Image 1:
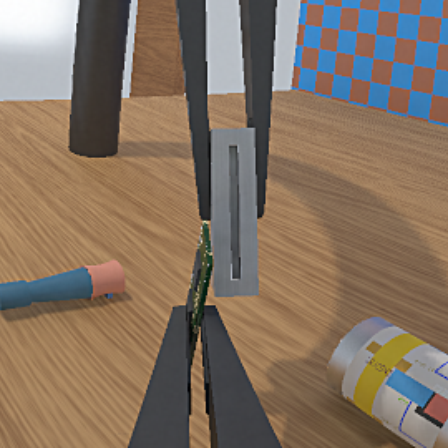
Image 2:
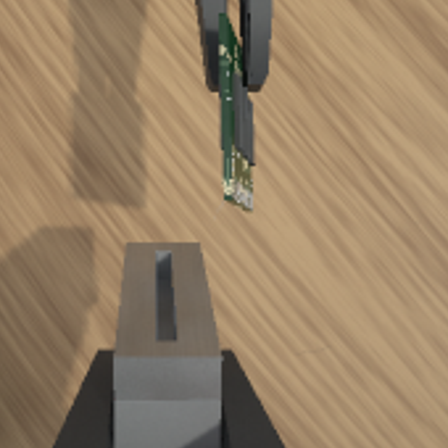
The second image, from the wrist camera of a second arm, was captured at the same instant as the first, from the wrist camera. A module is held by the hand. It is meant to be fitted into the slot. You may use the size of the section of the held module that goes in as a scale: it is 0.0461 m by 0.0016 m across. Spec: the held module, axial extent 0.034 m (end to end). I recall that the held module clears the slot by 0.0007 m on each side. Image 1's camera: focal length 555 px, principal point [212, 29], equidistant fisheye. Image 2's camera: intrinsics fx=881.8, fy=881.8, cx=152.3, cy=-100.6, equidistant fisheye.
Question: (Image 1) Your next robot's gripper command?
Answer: Tilt the module's back end 17.3° up in the image, pivoting on its leading end. Turn it 10.6° counterclockwise, as seen from its back end. Move the module 0.015 m right and 0.023 m up in the image. Then push it straight in.
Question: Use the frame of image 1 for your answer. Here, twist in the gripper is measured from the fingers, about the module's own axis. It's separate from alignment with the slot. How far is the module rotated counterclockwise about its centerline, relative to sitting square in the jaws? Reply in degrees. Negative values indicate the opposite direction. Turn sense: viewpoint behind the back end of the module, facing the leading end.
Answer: -10.6
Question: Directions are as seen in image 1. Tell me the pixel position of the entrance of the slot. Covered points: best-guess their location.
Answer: [235, 212]
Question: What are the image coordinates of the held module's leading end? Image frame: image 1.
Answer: [192, 282]
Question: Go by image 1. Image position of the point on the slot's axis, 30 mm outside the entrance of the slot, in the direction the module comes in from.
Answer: [243, 217]
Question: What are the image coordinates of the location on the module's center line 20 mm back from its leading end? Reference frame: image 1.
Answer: [194, 312]
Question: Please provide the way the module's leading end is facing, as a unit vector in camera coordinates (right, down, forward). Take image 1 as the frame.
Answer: [-0.05, -0.01, 1.00]
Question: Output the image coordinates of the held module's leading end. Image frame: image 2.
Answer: [240, 206]
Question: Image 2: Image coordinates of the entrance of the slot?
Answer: [165, 289]
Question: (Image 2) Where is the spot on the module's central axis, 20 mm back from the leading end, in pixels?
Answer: [237, 108]
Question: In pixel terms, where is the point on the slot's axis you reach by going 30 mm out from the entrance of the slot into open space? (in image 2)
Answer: [165, 122]
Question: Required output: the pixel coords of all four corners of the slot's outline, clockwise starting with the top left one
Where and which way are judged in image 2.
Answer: [156, 251], [170, 251], [177, 341], [157, 341]
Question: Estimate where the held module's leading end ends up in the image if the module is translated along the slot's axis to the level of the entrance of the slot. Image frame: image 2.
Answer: [239, 251]
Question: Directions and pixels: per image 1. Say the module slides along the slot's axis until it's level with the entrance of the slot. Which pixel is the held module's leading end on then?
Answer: [192, 278]
